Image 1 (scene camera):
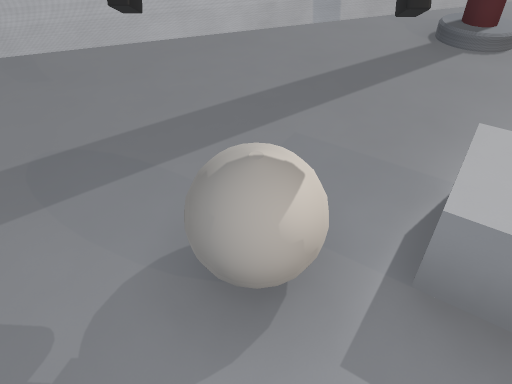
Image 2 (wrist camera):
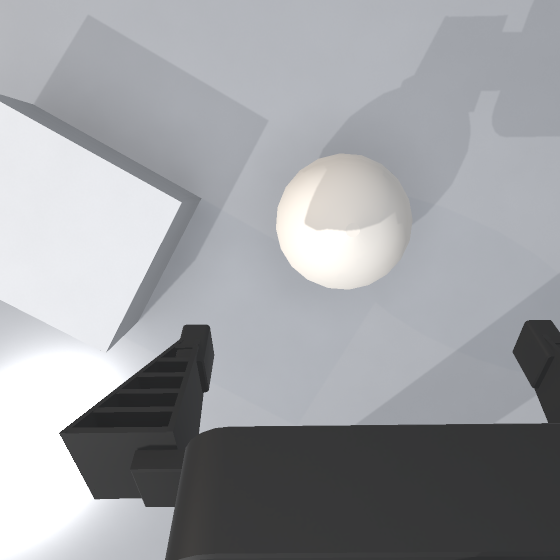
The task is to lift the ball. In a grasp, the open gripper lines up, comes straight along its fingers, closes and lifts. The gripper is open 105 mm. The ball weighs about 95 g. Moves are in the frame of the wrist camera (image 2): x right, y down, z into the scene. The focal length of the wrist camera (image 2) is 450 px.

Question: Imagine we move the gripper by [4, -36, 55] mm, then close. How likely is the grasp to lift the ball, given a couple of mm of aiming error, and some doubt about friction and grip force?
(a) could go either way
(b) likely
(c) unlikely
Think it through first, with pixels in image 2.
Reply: Open fingertips: [238, 248] and [463, 244]
Their height above the table: 53 mm
Way in: clear.
The fingers overlap it by 12 mm from their tips.
They meet a corner or a slope.
That's too steep for friction to hold.
Answer: c

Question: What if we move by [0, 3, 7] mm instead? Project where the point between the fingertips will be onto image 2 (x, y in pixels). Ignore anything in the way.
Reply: [360, 345]

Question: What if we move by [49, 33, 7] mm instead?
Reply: [497, 428]
